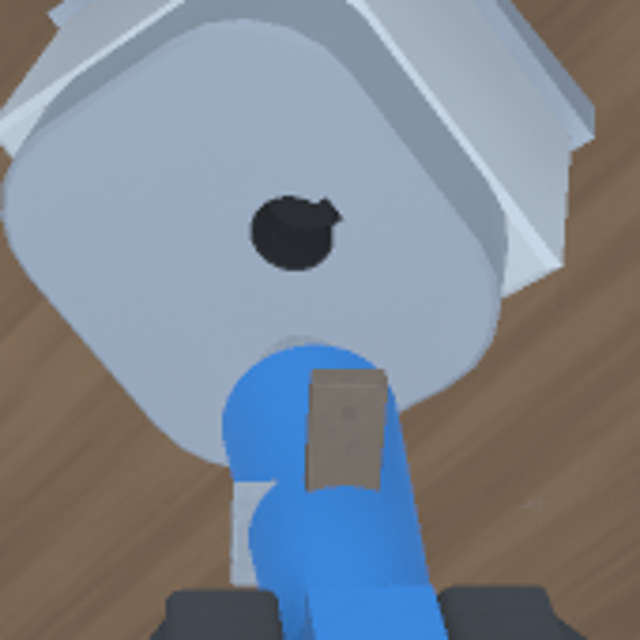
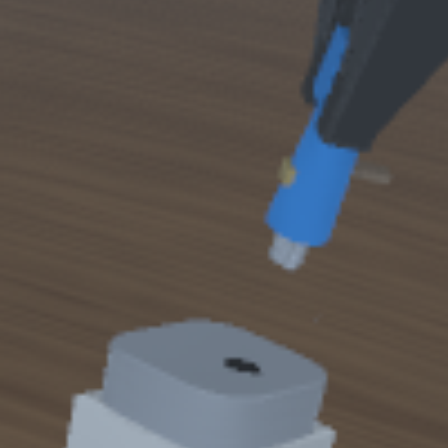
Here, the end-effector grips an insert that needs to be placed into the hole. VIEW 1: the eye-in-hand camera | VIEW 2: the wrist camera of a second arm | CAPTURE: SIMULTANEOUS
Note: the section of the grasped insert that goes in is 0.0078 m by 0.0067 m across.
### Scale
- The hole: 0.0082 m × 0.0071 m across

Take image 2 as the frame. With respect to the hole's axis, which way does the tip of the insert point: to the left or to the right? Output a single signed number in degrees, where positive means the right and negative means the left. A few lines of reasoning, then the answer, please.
Tip at (285, 258)
20 mm back along its center line: (319, 173)
If it were straight, that would be at (309, 162)
The difference has a component of 12.1 px to the right
At about 5.24 px/mm, that's 12.1 / 5.24 = 2.3 mm
Its back end leans asin(2.3 / 20) = 7° that way, so its tip points to the left
=> -7
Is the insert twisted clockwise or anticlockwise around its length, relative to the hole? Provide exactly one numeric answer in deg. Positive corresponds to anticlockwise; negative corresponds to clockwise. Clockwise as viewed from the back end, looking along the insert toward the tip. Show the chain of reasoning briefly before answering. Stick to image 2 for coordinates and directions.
Across its tip, its midline runs from (269, 255) to (300, 262)
Matched to the hole, that would run from (274, 261) to (295, 255)
So it's rolled about 40° clockwise
=> -40
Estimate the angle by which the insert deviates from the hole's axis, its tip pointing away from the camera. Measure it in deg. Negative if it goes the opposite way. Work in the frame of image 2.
14
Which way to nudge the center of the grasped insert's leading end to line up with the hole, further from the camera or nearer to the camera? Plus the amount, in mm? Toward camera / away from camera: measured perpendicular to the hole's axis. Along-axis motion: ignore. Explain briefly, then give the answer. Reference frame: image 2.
Image 2: tip at (285, 258), hole at (241, 365)
Image 1: tip at (298, 370), hole at (291, 234)
Let g be the gap along the axis, d the offset away from image 2's camera, and s the offset to the right in image 2
s ≈ 3.4 mm
In image 2 it looks 22.7 mm out along the axis: 0.95 g + 0.33 d = 22.7
In image 1 it looks 3.9 mm across the axis (right is positive): -1.0 d + 0.05 s = 3.9
Solving: g = 25.2 mm, d = -3.7 mm
=> 3.7 mm further
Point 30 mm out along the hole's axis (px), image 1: (227, 420)
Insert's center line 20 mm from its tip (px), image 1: (331, 523)
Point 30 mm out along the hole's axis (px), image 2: (275, 228)
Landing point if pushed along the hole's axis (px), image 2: (256, 375)
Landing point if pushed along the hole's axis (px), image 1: (343, 218)
